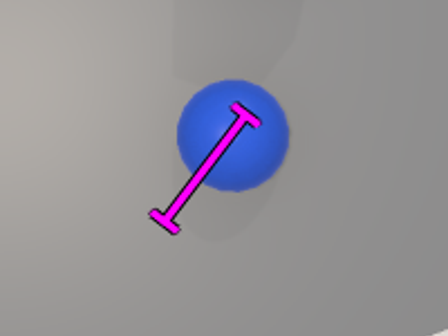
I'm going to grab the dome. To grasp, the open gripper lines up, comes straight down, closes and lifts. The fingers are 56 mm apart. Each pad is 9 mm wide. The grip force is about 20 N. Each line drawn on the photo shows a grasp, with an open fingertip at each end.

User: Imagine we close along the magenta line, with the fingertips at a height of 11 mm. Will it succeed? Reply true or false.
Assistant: false
